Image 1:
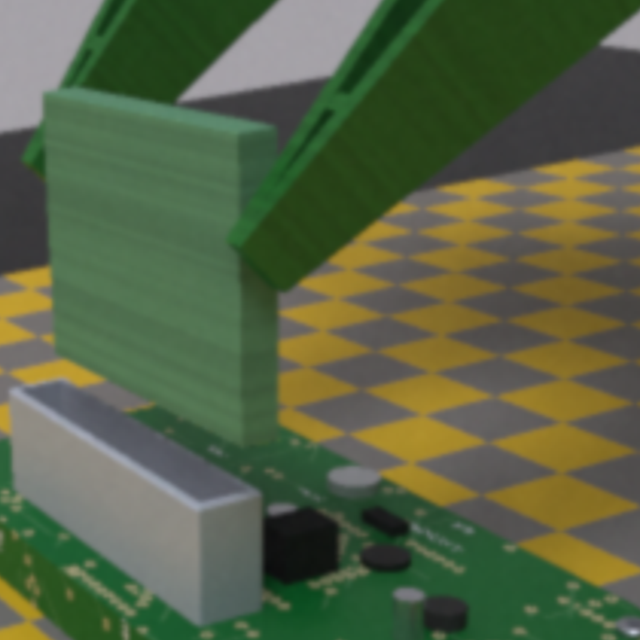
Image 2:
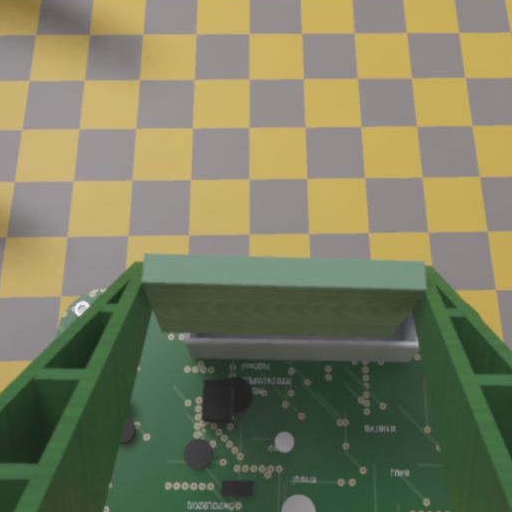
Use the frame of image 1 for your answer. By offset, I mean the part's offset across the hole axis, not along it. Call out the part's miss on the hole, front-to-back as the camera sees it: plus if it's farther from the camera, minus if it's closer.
-4.3 mm
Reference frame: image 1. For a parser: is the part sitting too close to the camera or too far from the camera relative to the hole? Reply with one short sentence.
It is too close to the camera.
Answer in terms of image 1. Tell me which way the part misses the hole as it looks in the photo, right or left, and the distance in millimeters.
Right, 4.4 millimeters
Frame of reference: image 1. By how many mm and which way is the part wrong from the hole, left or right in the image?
4.4 mm right
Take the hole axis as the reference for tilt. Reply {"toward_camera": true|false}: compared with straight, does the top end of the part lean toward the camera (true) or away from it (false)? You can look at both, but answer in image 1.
{"toward_camera": false}
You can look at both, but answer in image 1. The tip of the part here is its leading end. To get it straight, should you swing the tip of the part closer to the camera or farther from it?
farther
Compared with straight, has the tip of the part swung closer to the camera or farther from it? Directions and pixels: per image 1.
closer
